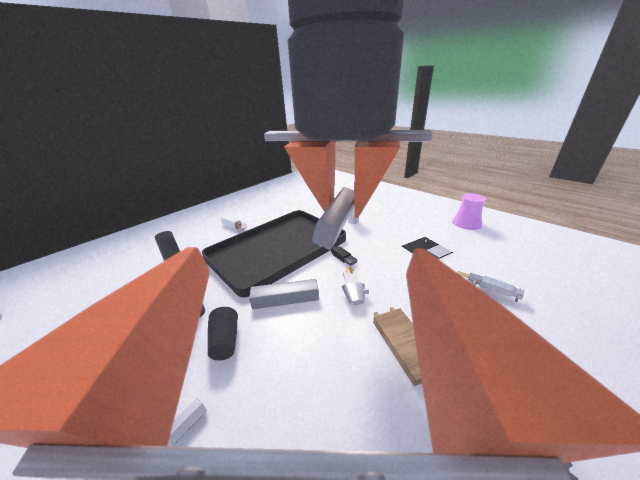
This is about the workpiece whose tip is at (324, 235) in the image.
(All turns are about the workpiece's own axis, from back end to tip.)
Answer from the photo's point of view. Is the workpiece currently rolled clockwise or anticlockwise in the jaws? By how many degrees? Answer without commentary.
clockwise, 17.6°
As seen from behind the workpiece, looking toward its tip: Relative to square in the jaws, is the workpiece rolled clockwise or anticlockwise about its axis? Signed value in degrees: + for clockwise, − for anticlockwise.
-17.6
